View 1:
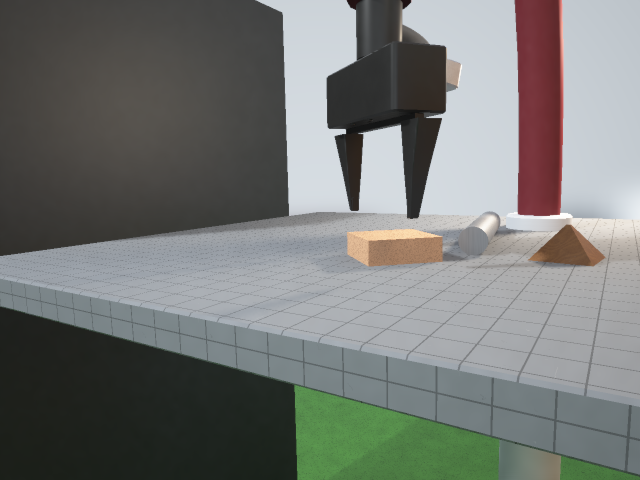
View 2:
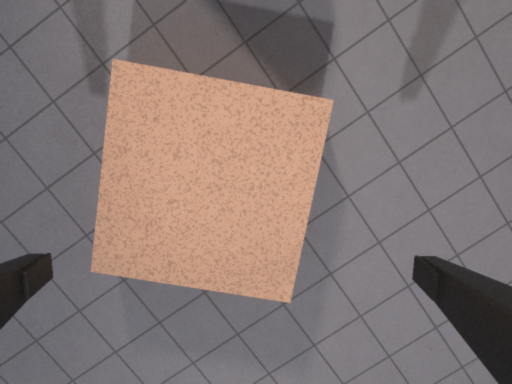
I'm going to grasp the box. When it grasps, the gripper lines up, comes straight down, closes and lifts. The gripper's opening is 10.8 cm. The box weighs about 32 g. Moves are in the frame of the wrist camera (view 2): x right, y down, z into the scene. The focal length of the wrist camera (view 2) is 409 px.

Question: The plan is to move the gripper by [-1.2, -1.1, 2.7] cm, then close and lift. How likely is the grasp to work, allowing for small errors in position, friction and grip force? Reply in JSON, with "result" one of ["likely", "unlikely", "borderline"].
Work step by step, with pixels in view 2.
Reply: Open fingertips: [55, 221] and [352, 224]
Their height above the table: 1.7 cm
Way in: clear.
The fingers overlap it by 0.7 cm from their tips.
Width at the pads: 7.3 cm
Once gripped, the pads press on it about 10° from head-on.
Weight: about 32 g
Center of mass: [210, 182], 1.4 cm horizontally from the middle of where it's gripped
The pads can hold that.
Answer: {"result": "likely"}
